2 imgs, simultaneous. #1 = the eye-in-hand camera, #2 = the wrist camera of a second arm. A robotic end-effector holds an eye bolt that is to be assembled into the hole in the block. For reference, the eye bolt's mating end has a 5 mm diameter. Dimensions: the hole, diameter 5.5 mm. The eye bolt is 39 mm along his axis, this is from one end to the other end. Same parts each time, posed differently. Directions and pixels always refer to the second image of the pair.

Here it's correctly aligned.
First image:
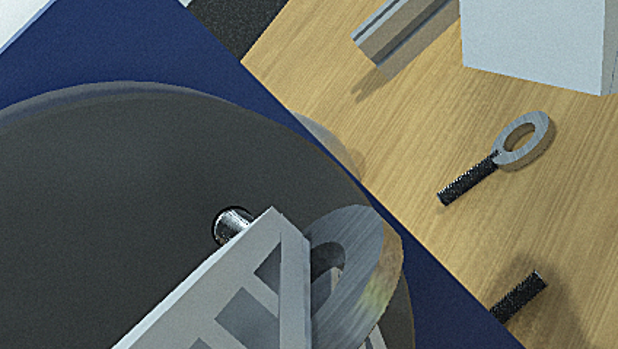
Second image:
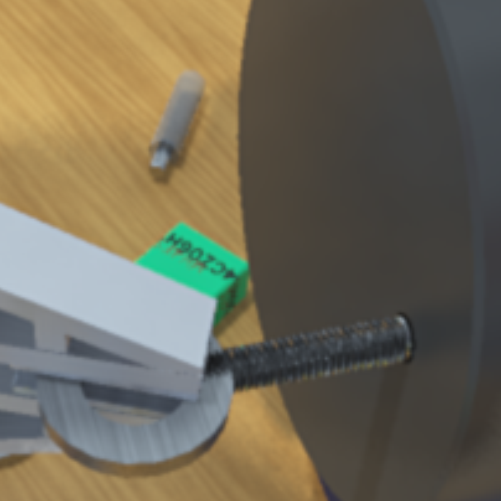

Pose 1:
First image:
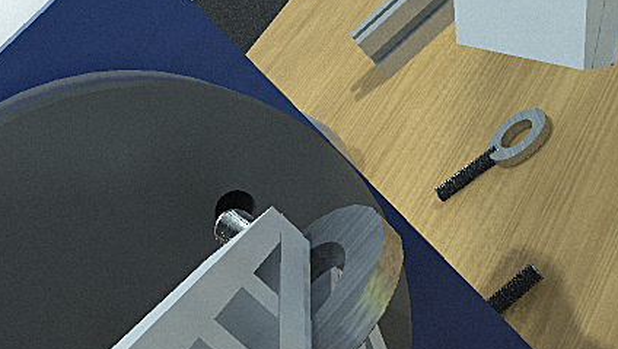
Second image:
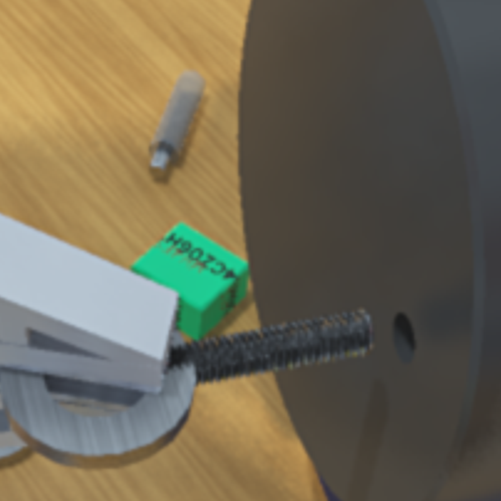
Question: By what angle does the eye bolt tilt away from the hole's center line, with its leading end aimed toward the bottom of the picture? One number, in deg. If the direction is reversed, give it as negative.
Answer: 0
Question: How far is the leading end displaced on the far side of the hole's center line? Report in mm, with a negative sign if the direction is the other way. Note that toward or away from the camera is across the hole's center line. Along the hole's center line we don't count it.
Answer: +1.0
